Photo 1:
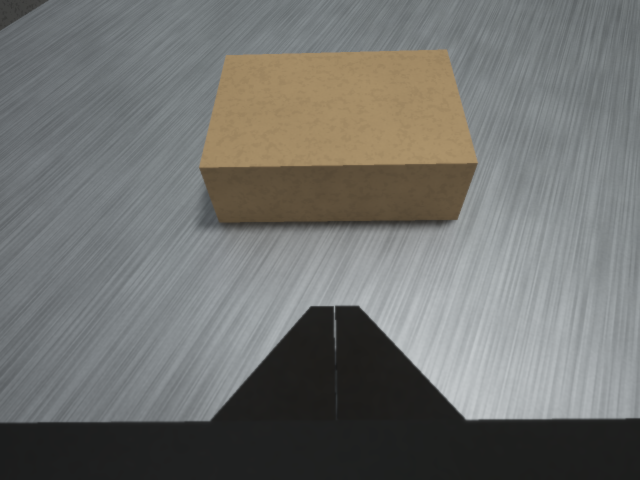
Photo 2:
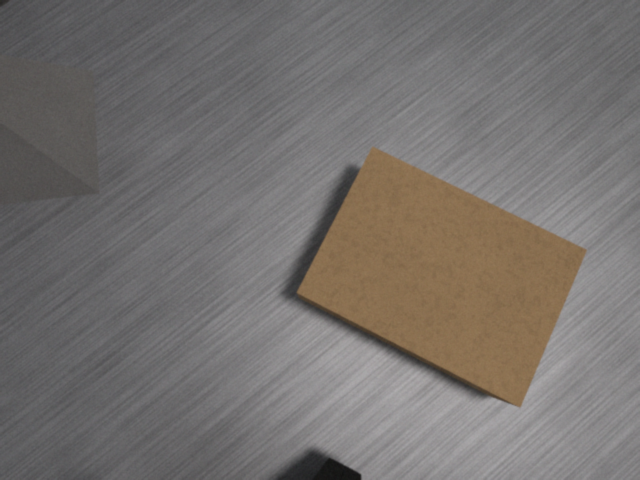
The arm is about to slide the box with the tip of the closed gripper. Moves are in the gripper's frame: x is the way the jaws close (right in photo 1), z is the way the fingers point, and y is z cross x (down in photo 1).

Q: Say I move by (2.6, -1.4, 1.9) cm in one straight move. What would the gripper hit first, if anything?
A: Nothing

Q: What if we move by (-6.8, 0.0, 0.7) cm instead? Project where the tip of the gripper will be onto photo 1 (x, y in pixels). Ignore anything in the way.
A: (68, 314)

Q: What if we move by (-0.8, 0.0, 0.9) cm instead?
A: (304, 306)

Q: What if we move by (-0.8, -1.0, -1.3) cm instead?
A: (293, 312)

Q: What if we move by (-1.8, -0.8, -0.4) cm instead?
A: (252, 302)

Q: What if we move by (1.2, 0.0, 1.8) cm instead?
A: (379, 291)
